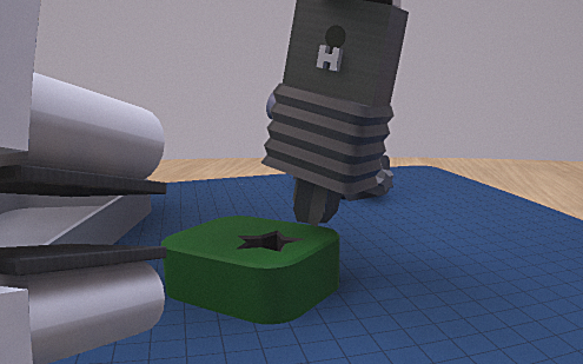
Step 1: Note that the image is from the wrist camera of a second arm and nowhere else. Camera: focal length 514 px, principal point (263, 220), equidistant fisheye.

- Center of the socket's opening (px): (267, 240)
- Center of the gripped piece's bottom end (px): (310, 220)
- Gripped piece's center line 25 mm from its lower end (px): (323, 153)
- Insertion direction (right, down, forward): [0.04, 0.96, 0.26]
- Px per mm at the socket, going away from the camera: 0.9
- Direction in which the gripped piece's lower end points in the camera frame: [-0.16, 0.92, 0.37]
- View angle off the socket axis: 73°
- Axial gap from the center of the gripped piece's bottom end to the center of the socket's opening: 3.6 mm
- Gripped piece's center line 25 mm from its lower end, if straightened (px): (308, 150)
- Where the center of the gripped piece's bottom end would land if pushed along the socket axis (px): (310, 229)
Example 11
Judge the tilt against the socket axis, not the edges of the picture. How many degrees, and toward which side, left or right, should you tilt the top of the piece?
12 degrees, left
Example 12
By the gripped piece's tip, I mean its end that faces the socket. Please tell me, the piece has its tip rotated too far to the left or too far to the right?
Too far to the left.
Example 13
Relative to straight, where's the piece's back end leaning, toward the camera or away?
It's leaning toward the camera.
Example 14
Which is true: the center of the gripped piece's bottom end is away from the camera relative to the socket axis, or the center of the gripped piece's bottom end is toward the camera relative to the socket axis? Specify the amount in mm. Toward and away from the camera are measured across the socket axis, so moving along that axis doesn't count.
11.4 mm away
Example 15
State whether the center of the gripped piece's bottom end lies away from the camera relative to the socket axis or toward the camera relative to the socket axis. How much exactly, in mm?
11.4 mm away
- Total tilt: 14°
